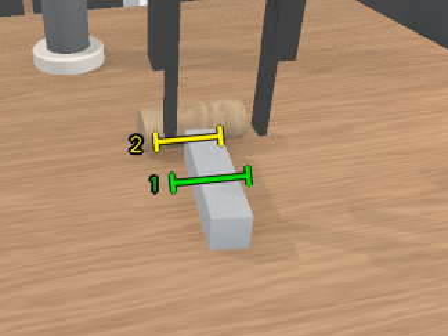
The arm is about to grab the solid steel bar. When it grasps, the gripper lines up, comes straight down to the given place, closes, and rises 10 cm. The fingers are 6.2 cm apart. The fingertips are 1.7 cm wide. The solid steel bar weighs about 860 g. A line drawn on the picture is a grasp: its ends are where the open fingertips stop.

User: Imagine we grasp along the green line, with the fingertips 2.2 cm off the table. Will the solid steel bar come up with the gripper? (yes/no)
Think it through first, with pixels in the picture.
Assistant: Open fingertips: (172, 183) and (248, 175)
Way in: clear.
The fingers overlap it by 0.8 cm from their tips.
Width at the pads: 3.0 cm
Once gripped, the pads press on it head-on.
Weight: about 860 g
Center of mass: (213, 183), 0.4 cm horizontally from the middle of where it's gripped
The pads can hold that.
Answer: yes
